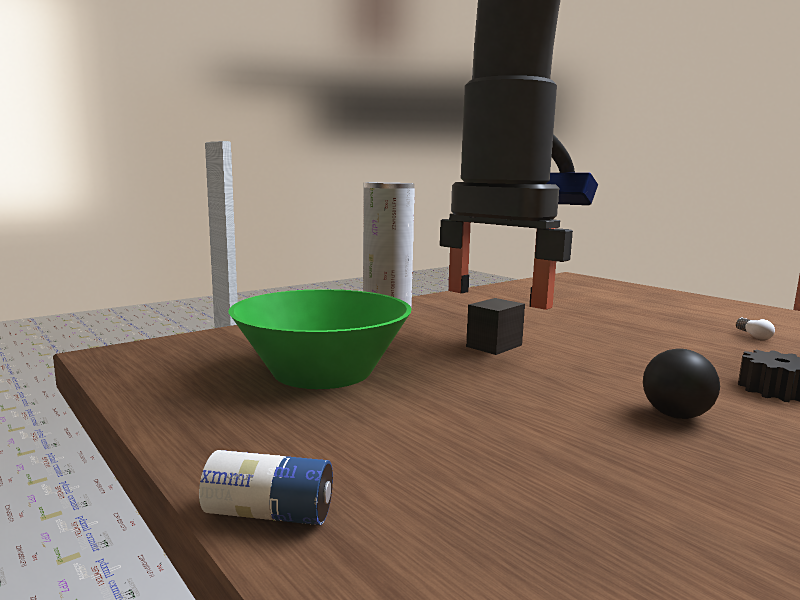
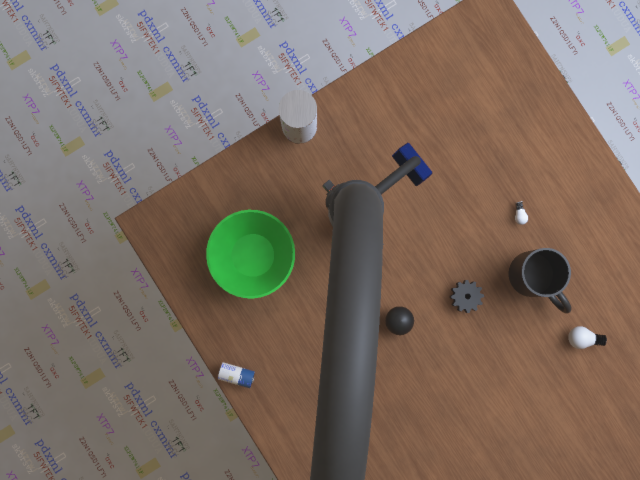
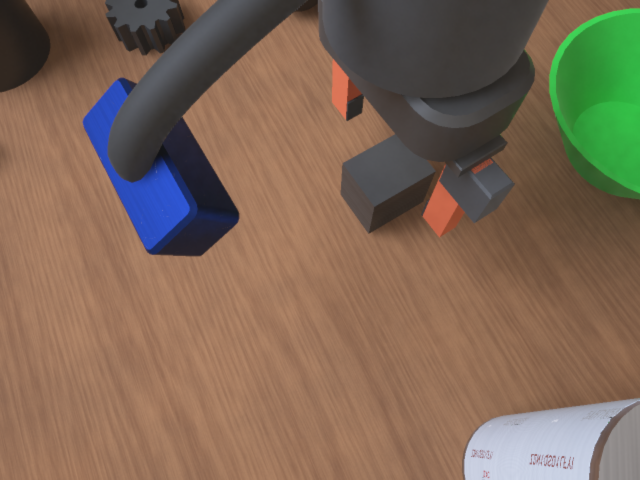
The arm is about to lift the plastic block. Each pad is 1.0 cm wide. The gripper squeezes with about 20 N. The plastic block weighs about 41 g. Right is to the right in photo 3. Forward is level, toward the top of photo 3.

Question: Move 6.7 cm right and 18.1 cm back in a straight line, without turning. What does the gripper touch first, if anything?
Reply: The can
